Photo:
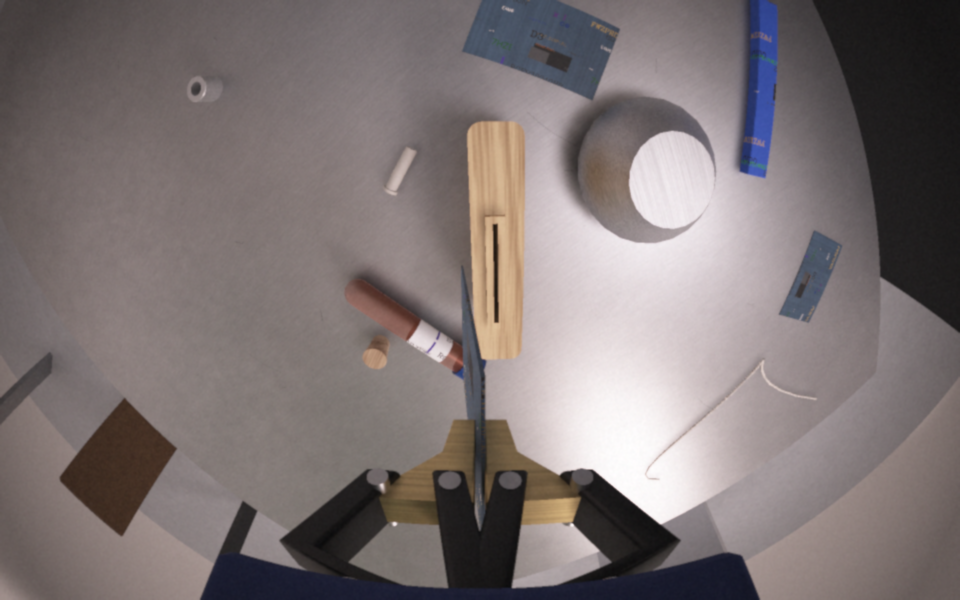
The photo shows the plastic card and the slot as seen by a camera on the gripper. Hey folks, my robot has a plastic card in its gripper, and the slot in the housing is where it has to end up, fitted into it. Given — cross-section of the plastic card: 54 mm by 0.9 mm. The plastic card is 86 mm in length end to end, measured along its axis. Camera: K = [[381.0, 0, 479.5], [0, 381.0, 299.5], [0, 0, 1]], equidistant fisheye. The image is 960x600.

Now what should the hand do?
Swing the plastic card's tail end 5.2° left and 7.7° to the far side, pivoting on its tip. Move the plastic card 15.3 mm right and 5.0 mm to the near side. Then guide it straight in.
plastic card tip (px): [463, 328]
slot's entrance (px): [496, 276]
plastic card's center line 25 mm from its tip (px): [466, 355]
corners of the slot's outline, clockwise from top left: [492, 223], [498, 223], [498, 322], [494, 323]
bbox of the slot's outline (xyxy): [492, 223, 498, 323]
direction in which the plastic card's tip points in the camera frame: [-0.09, -0.33, 0.94]
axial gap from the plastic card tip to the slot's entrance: 43.4 mm
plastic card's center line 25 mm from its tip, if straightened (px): [460, 363]
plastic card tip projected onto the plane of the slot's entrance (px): [466, 285]
